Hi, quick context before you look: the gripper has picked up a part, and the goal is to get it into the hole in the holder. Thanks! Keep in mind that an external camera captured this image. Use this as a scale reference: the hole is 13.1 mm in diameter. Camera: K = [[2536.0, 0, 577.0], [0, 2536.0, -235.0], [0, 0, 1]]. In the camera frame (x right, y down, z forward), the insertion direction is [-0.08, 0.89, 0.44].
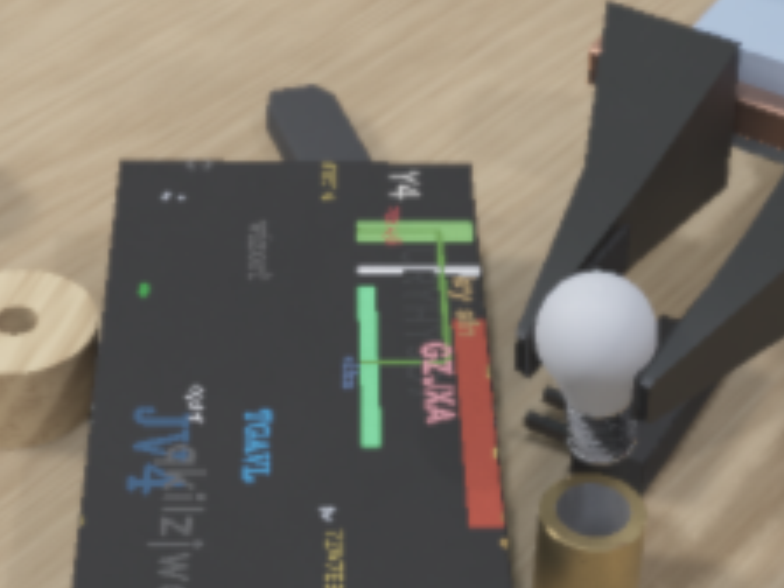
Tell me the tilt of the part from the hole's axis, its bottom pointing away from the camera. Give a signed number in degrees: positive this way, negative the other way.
6
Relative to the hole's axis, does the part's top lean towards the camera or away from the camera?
towards
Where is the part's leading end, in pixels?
(601, 439)
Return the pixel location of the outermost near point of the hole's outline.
(590, 536)
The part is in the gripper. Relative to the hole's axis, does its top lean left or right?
left
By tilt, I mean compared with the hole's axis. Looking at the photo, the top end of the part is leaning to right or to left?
left
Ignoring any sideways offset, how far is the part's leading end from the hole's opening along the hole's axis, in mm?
12.4 mm
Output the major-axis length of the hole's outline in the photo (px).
76 px
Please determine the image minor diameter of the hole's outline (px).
53 px
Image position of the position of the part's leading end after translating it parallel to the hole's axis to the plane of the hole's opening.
(595, 495)
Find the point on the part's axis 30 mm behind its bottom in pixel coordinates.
(595, 311)
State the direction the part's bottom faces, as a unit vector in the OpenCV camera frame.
[0.04, 0.85, 0.53]
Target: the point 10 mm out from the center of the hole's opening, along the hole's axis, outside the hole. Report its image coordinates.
(598, 465)
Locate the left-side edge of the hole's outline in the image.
(555, 505)
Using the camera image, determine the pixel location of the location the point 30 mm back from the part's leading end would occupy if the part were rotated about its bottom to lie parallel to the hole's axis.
(616, 300)
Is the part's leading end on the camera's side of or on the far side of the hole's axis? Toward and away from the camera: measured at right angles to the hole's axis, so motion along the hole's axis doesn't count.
far side
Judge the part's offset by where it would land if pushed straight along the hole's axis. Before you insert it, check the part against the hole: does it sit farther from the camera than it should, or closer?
Farther
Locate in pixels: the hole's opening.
(593, 510)
